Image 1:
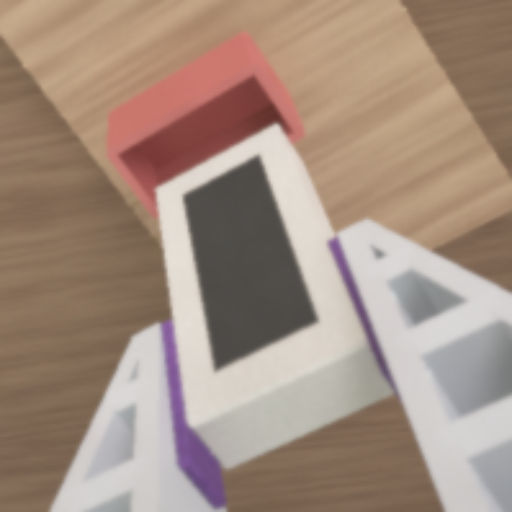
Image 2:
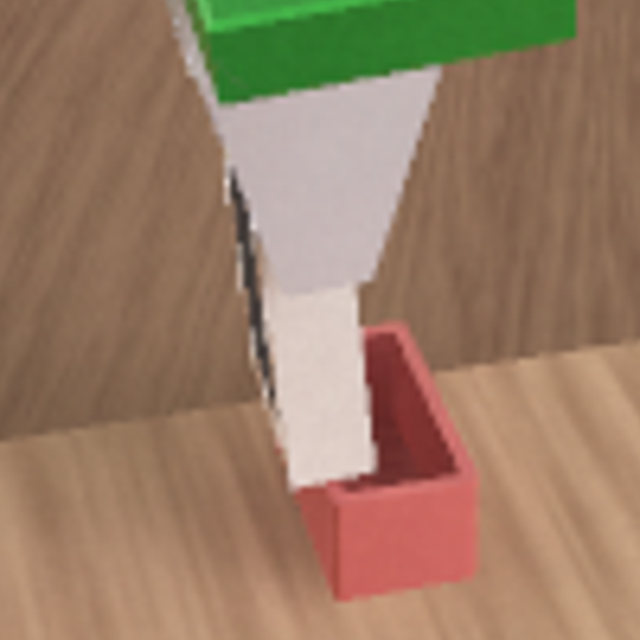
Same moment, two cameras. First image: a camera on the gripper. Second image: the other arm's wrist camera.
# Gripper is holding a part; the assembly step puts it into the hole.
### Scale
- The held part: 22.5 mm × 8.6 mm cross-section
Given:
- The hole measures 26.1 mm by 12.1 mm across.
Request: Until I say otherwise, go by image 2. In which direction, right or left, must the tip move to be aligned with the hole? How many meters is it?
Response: right, 0.0061 m
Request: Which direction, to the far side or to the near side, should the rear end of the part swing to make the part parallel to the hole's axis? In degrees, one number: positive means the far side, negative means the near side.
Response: 2
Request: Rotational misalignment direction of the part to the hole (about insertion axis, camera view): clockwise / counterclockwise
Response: clockwise
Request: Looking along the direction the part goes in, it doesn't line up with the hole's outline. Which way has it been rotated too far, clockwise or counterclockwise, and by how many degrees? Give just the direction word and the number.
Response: clockwise 2
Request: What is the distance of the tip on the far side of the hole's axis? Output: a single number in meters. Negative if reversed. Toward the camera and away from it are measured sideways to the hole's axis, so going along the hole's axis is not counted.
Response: -0.0019
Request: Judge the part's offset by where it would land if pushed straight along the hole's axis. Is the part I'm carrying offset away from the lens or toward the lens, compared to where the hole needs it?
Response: It's offset toward the lens.
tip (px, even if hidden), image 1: x=228, y=174
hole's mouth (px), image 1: x=204, y=143
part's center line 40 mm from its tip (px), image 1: x=288, y=389
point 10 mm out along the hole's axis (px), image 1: x=210, y=178
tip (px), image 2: x=311, y=415
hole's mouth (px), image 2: x=370, y=408
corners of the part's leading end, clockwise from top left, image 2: x=256, y=362, x=326, y=348, x=371, y=472, x=295, y=488
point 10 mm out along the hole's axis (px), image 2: x=370, y=330
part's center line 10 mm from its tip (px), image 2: x=301, y=338
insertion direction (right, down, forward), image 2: [-0.01, 0.77, 0.63]
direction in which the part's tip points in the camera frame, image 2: [0.07, 0.75, 0.66]
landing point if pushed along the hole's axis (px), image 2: x=312, y=420
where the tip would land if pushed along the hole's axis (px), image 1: x=227, y=171
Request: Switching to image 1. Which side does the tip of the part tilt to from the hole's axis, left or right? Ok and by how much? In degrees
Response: left, 3 degrees
